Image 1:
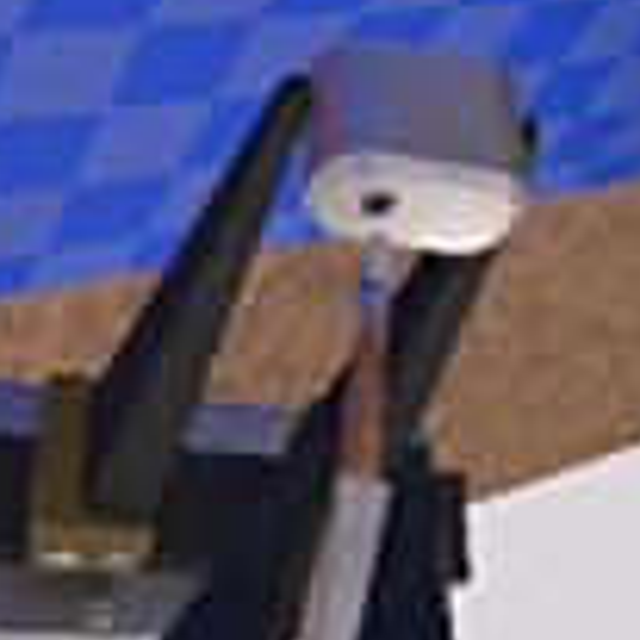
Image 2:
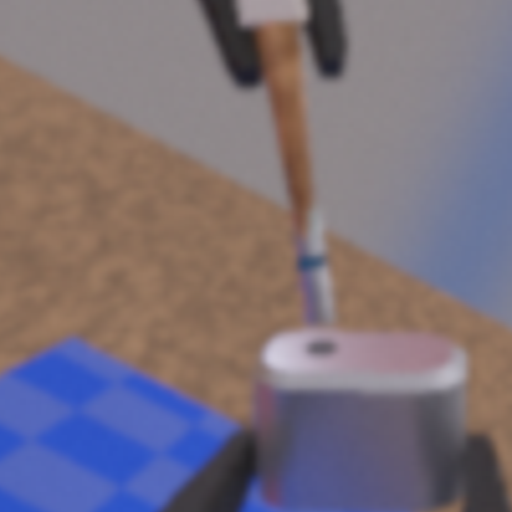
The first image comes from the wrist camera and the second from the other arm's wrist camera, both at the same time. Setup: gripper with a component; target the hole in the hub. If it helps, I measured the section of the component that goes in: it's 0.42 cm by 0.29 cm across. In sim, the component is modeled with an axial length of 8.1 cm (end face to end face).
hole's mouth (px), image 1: (378, 204)
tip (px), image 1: (376, 245)
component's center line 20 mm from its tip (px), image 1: (363, 403)
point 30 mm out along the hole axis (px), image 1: (388, 467)
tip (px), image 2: (320, 322)
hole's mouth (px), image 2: (321, 348)
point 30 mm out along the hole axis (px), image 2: (313, 72)
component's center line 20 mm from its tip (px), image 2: (293, 135)
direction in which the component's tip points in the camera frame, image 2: [0.10, 0.96, 0.25]
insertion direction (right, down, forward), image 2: [-0.03, 0.93, 0.36]
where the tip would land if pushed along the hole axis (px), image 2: (321, 354)
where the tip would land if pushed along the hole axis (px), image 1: (375, 214)

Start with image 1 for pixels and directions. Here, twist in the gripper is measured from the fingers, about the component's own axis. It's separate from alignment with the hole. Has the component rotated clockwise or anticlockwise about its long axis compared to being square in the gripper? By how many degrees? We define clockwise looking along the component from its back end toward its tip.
Hard to tell from this view: probably between 75° clockwise and 9° clockwise. I'd look again from closer, or from another side.

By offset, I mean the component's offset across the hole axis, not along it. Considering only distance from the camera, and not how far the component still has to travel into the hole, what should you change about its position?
Move it closer to the camera

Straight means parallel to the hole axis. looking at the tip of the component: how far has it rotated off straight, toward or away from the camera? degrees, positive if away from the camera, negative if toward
+8°

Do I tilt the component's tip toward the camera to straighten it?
Yes.

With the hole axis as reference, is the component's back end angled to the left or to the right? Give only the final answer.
left

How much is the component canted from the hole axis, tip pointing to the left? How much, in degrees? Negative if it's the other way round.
-5

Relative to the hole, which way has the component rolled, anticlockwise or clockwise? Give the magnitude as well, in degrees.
Hard to tell from this view: somewhere between 42° clockwise and 23° anticlockwise. A closer look or another angle would help.

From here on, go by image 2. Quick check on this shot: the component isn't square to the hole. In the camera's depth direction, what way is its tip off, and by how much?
Toward the camera, 7°
